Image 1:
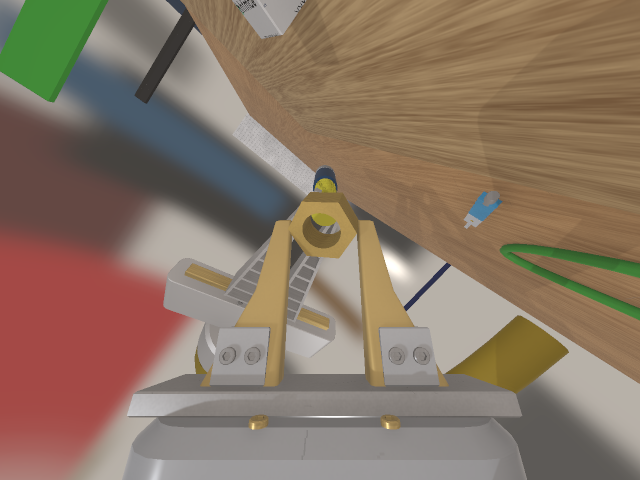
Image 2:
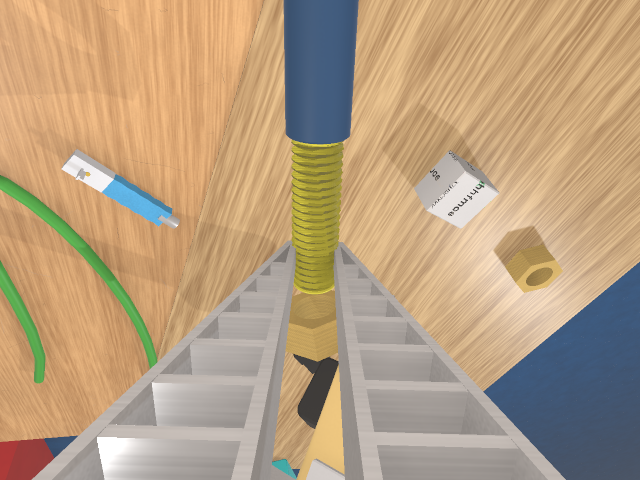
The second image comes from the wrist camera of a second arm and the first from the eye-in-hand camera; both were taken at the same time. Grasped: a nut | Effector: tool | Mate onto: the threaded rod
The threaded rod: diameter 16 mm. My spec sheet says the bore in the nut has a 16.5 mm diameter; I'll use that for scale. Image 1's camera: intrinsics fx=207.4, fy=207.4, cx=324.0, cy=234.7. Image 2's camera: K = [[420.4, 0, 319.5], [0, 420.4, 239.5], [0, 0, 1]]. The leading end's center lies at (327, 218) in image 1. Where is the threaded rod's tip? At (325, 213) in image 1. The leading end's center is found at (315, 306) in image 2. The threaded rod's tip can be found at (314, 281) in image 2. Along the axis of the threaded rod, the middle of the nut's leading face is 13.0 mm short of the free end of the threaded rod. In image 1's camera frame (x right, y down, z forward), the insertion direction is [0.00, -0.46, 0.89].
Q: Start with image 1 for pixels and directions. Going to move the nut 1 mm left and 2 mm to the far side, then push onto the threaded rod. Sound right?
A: Not yet. Tilt the nut's back end 11 deg right, pivoting on its leading end. Then make that move, and slide it straight on.
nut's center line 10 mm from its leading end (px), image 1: (323, 227)
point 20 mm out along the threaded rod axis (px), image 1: (325, 229)
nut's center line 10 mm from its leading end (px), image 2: (318, 328)
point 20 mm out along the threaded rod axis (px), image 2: (313, 325)
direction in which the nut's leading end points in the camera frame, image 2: [-0.13, -0.91, -0.39]
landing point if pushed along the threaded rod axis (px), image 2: (315, 277)
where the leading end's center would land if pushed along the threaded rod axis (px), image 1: (327, 209)
